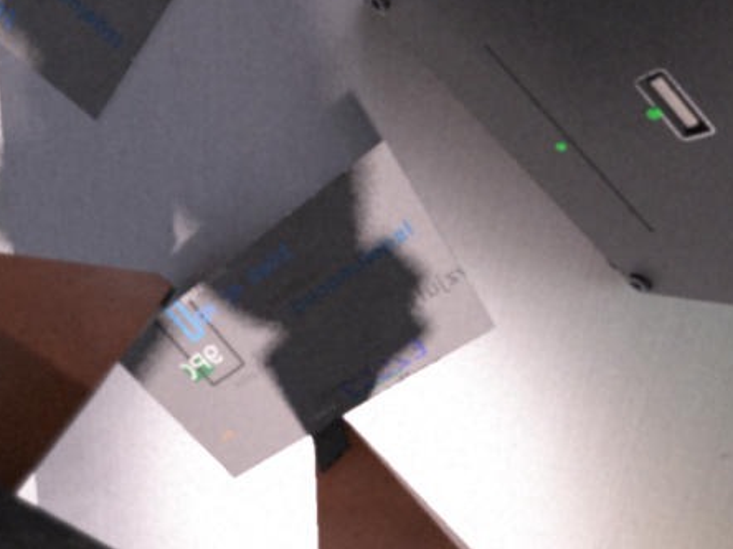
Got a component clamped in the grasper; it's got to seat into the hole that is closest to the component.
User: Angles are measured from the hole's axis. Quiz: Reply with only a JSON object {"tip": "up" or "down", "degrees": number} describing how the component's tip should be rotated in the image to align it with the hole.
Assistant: {"tip": "up", "degrees": 12}

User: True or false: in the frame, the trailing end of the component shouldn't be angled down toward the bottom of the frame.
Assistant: False

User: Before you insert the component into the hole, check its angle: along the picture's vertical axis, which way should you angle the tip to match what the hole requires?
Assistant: Up

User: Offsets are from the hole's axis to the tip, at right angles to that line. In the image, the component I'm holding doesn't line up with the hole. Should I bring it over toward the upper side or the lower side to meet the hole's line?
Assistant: lower

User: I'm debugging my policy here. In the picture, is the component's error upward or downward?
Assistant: Upward

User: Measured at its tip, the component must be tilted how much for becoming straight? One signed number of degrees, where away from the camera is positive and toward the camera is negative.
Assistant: +3°

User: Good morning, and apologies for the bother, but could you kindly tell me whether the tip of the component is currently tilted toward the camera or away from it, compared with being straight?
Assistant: Toward

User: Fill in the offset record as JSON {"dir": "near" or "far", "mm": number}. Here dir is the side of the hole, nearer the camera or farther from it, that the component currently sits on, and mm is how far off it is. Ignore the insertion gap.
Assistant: {"dir": "far", "mm": 3.0}
